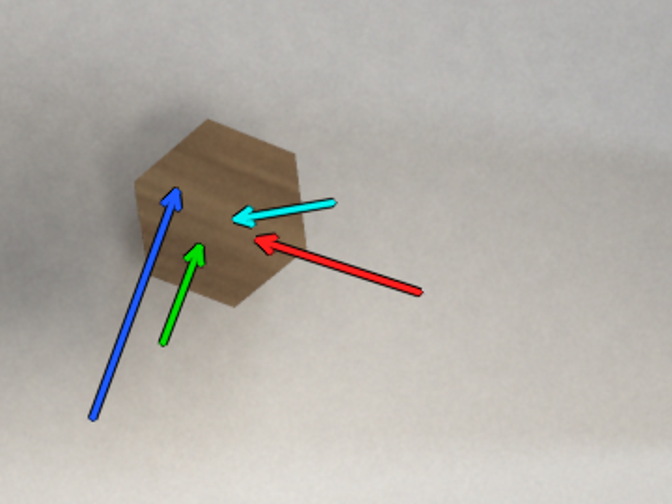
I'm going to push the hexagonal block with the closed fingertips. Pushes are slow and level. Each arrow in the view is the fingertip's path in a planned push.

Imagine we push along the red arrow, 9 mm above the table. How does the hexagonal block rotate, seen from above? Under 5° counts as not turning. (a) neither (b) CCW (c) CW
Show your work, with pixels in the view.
The push goes from [419, 292] to [258, 239].
In the view, it goes mostly left.
The center of mass is at [212, 221]. Projected to the push's height, it's at [208, 223].
The push's line passes through the center of mass.
Pushing left, through the center of mass, slides it with almost no turn.
Answer: a
